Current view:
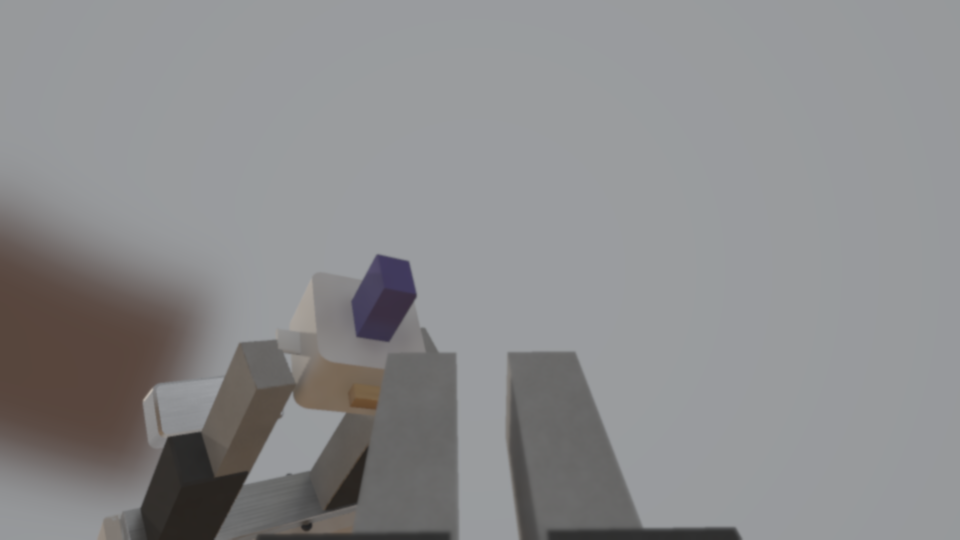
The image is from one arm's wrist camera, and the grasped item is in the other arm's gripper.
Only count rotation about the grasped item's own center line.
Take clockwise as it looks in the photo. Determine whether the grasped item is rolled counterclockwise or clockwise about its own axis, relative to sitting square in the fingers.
Clockwise
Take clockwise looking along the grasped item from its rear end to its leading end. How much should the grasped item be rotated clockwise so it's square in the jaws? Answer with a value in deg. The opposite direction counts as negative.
+17
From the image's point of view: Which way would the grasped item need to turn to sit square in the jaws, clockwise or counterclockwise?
Counterclockwise
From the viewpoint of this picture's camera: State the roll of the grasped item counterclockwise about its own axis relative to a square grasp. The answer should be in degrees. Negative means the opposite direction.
-17
